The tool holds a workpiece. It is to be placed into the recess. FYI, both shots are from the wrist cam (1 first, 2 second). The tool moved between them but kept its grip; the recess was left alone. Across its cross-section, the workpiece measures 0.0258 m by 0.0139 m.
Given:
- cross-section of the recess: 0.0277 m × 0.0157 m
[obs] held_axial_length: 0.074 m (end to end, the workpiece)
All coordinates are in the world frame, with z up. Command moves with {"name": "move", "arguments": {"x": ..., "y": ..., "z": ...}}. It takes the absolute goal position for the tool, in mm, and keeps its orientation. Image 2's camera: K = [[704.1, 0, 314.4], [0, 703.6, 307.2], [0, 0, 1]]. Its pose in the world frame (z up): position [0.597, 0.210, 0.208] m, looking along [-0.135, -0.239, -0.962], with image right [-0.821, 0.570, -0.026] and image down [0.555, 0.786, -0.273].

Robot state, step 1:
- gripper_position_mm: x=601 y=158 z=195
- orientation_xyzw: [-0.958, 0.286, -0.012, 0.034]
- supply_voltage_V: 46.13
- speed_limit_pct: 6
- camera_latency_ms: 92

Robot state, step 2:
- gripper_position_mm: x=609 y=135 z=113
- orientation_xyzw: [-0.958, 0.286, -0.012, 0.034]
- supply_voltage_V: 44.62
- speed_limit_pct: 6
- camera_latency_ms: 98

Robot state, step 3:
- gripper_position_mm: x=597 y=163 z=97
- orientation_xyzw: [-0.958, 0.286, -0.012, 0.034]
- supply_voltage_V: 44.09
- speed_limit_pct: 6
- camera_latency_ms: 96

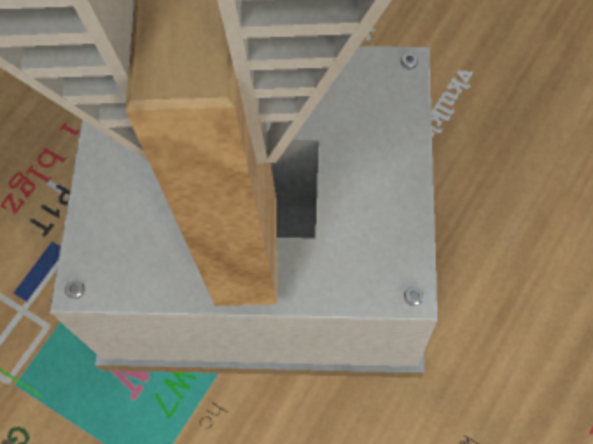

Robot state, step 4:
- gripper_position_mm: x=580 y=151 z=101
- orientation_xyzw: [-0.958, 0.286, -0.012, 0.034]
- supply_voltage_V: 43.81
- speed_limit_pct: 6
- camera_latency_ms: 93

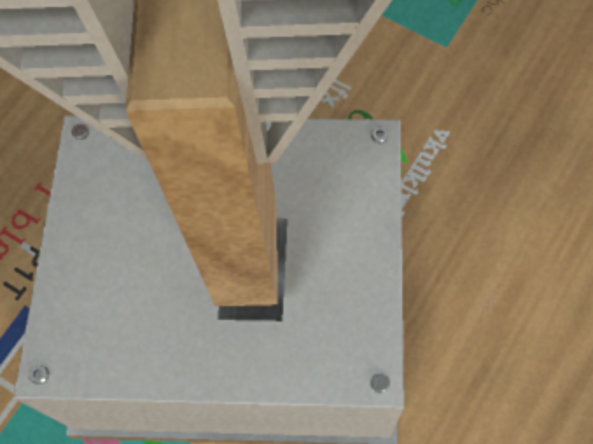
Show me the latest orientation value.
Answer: [-0.958, 0.286, -0.012, 0.034]
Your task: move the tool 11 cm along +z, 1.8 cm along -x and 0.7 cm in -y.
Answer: {"name": "move", "arguments": {"x": 562, "y": 144, "z": 211}}
